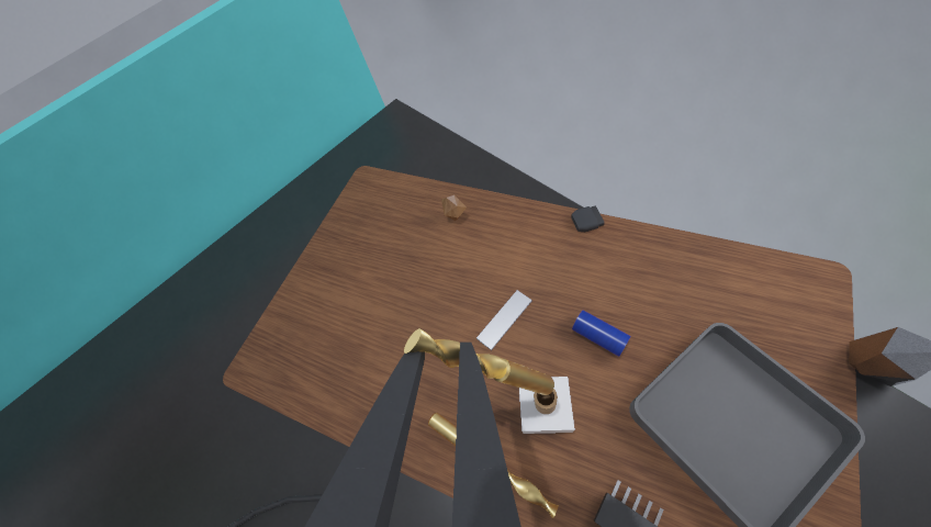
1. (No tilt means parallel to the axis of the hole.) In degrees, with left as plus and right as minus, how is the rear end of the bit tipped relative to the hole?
+29°

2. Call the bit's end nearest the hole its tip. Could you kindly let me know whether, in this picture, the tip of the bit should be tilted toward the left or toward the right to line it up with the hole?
The tip should be tilted toward the left.
